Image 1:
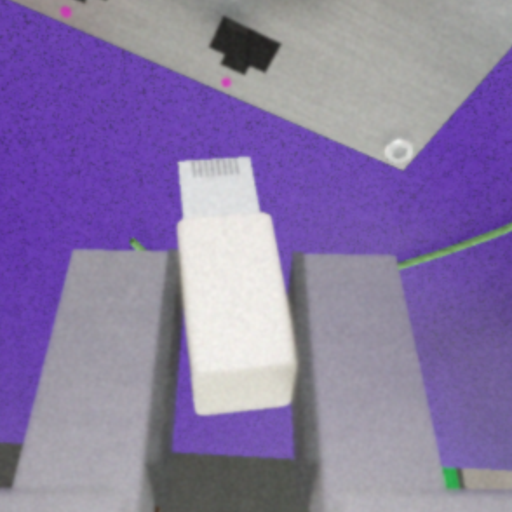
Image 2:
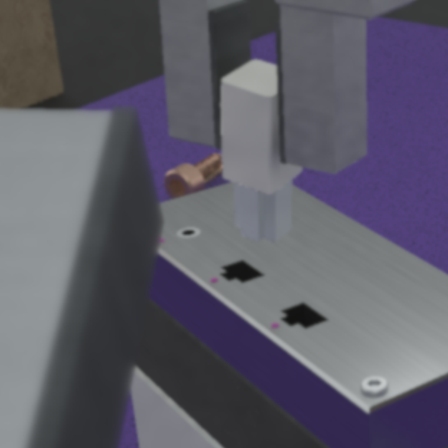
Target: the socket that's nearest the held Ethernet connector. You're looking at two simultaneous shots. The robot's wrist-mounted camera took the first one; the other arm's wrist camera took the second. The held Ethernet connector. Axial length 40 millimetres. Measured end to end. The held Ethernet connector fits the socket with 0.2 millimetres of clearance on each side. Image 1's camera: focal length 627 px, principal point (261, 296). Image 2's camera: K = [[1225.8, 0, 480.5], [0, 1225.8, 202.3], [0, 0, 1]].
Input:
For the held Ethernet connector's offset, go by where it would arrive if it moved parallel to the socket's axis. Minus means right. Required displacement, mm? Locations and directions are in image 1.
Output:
-4 mm

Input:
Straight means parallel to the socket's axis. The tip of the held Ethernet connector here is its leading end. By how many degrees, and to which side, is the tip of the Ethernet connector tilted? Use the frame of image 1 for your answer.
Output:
9° to the left

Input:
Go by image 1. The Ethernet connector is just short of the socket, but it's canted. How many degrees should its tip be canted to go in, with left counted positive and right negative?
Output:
-9°

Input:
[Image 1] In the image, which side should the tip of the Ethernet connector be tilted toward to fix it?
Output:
Right

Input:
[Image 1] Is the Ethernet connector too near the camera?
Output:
No

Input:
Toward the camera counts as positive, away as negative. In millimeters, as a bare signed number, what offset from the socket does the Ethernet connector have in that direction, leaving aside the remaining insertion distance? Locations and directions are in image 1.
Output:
-8

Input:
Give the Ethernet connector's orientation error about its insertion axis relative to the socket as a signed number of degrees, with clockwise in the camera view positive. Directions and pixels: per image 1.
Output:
-24°

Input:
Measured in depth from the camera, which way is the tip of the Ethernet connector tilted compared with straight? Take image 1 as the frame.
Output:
Toward the camera
